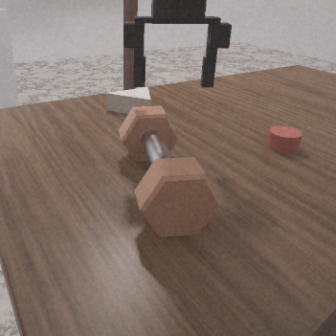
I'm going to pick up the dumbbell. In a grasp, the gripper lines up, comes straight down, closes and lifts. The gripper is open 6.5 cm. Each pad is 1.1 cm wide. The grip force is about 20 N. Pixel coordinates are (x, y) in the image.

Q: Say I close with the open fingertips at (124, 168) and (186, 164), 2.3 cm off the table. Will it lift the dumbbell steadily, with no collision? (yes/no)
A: yes
